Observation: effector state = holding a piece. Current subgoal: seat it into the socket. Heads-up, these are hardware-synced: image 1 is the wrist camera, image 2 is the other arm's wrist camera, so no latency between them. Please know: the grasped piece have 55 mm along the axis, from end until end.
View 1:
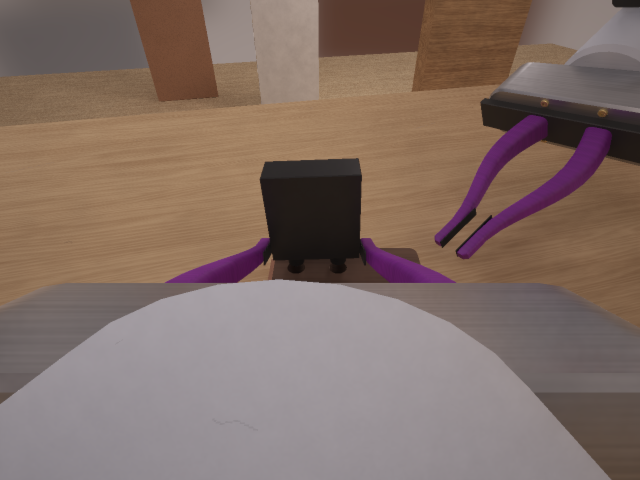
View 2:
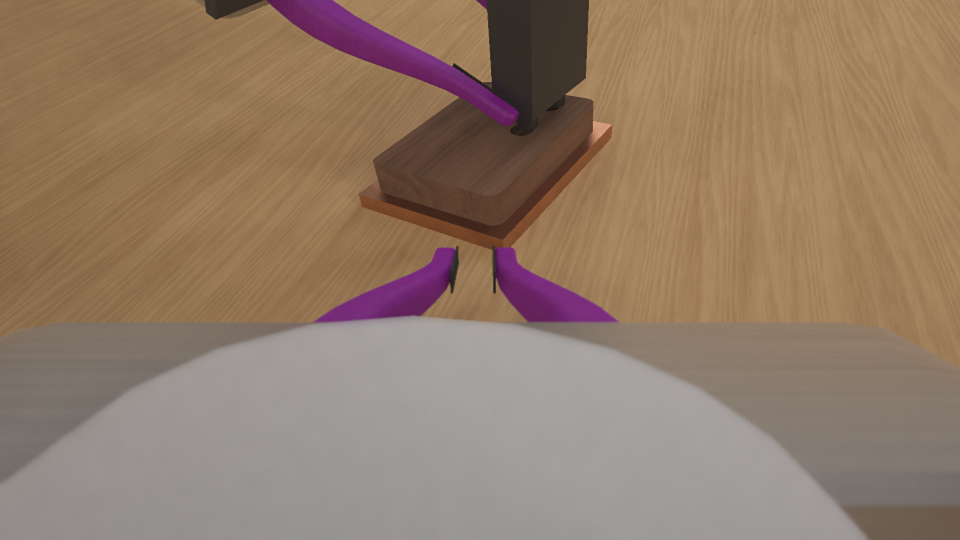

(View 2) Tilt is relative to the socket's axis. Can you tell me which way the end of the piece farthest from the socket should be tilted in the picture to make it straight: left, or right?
Left
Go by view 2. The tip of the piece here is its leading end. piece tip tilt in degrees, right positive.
-2
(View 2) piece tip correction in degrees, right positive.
2
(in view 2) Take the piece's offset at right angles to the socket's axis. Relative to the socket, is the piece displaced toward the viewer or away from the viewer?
Toward the viewer
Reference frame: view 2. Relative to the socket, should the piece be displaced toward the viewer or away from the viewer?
Away from the viewer
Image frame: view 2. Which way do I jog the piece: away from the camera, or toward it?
away
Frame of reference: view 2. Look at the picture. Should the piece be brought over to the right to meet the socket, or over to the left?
left
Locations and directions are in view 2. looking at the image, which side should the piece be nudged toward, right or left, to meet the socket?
left
